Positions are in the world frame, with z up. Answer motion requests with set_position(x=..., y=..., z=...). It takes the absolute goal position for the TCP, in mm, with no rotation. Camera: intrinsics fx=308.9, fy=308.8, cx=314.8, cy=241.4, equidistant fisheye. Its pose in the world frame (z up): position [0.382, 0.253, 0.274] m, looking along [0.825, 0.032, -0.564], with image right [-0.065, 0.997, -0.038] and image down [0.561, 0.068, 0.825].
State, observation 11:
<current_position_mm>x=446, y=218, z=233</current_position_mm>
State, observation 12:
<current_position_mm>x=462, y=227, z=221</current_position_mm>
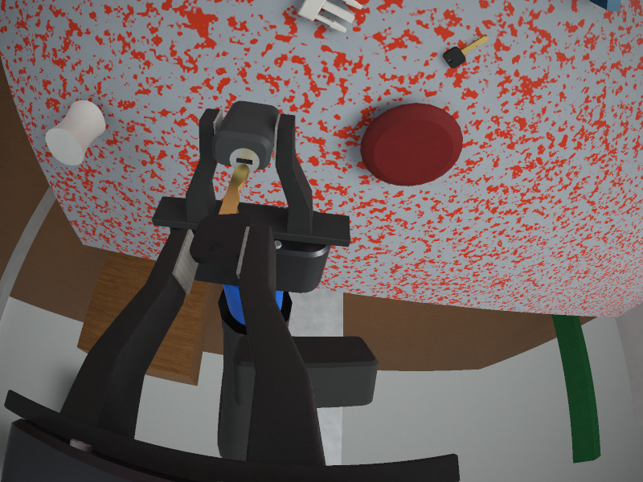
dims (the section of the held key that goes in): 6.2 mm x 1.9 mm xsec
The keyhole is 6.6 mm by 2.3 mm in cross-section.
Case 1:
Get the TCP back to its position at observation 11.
set_position(x=446, y=218, z=233)
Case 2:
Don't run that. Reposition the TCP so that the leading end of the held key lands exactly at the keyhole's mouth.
set_position(x=460, y=227, z=221)
